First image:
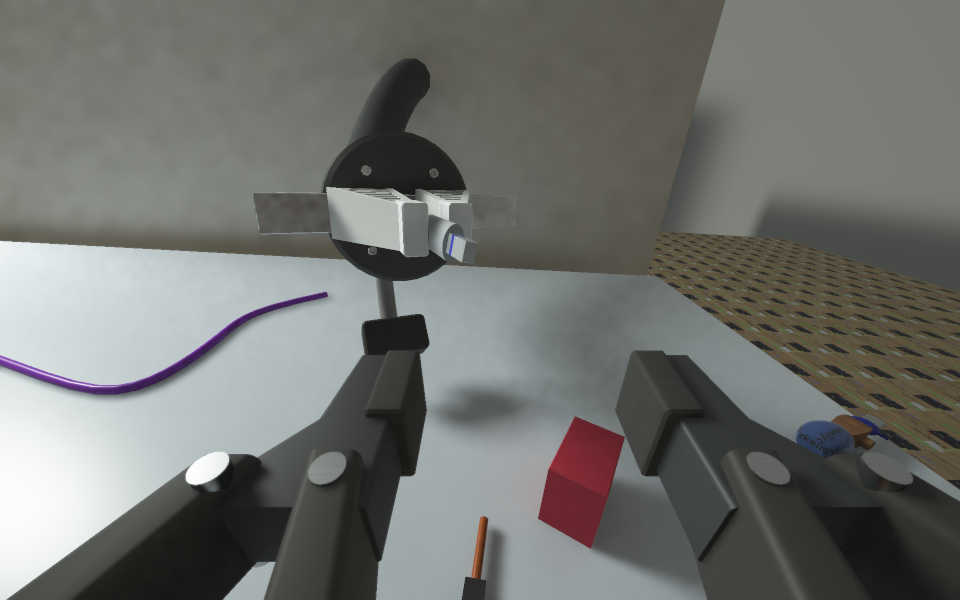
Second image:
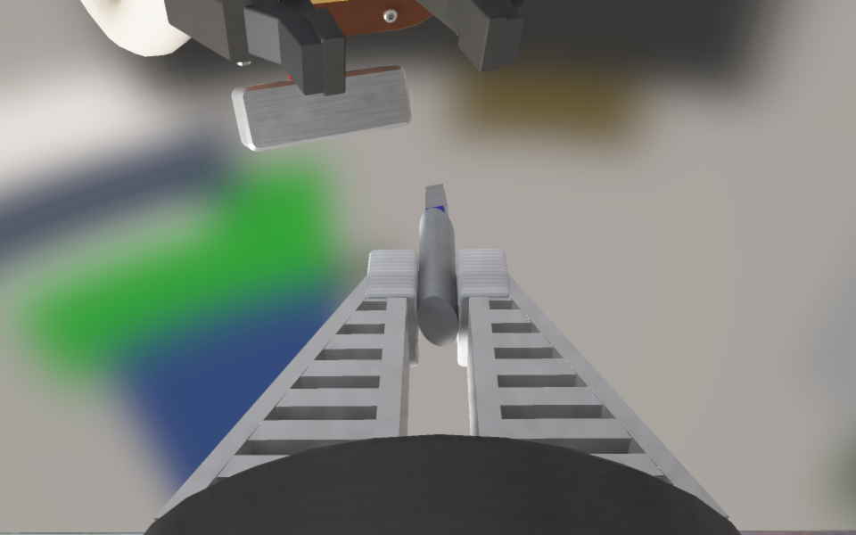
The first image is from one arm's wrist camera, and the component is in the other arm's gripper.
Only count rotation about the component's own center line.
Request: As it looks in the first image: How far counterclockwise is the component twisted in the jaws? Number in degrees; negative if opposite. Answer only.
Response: -11
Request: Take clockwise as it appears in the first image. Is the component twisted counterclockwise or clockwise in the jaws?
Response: Clockwise
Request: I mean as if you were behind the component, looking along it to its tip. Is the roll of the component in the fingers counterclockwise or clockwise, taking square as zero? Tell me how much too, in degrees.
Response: Counterclockwise, 11 deg
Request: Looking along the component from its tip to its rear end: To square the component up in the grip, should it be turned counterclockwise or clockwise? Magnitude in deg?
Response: Counterclockwise, 11 deg
